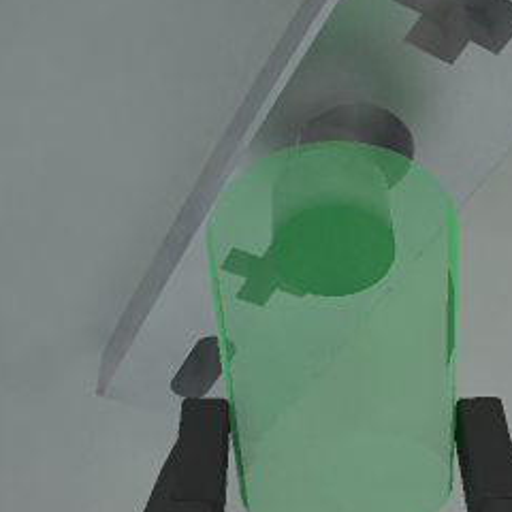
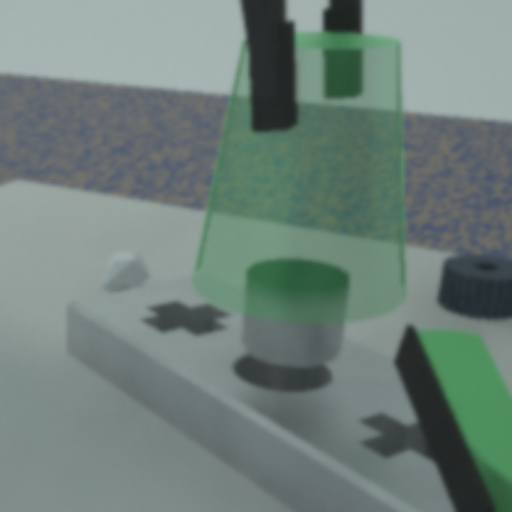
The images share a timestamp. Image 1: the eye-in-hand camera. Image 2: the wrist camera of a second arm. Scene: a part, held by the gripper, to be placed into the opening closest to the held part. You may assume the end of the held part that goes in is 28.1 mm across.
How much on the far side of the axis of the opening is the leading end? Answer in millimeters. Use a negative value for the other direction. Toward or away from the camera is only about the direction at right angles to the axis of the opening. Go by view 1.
3.1
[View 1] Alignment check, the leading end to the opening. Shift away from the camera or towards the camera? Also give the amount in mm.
3.1 mm towards
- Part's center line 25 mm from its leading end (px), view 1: (334, 261)
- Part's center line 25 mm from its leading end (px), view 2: (298, 265)
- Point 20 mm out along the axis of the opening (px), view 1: (360, 203)
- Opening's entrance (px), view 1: (355, 153)
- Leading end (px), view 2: (290, 347)
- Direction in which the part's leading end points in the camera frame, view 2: [0.01, 0.91, 0.41]
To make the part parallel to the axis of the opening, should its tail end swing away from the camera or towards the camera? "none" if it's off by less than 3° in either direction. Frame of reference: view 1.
none
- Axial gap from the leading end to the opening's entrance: 10.7 mm
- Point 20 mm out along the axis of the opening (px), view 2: (288, 307)
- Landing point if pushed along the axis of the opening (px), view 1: (328, 164)
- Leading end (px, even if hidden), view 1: (329, 191)
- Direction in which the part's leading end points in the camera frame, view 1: [0.00, -0.77, 0.64]
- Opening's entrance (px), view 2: (282, 369)
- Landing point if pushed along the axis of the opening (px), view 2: (287, 380)
